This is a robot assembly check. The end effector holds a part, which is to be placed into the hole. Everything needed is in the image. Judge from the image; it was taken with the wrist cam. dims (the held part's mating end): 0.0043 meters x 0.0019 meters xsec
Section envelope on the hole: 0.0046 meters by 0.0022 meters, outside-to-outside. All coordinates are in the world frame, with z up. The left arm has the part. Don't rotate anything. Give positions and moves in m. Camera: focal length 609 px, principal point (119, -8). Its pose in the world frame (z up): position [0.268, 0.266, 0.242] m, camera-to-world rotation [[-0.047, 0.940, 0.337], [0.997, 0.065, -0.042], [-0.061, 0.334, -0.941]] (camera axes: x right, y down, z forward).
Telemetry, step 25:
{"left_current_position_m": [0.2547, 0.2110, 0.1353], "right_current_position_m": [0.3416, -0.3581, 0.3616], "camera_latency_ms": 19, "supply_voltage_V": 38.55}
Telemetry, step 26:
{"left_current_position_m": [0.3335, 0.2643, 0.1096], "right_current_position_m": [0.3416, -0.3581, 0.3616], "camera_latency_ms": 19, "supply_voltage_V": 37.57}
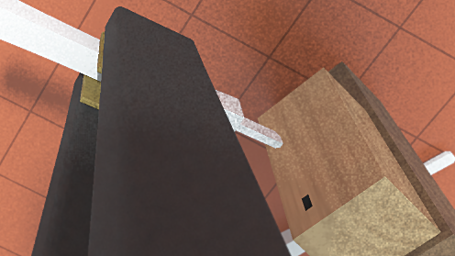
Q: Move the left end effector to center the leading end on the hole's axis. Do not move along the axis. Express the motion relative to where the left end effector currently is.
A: [0.0038, -0.0035, 0.0041]
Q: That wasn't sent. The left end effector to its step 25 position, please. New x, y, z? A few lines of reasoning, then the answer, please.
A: Now at [0.3335, 0.2643, 0.1096]
Move by [-0.0788, -0.0533, 0.0257]
x: 0.3335 - 0.0788 = 0.2547
y: 0.2643 - 0.0533 = 0.2110
z: 0.1096 + 0.0257 = 0.1353
Answer: [0.2547, 0.2110, 0.1353]
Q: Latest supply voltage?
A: 37.57 V
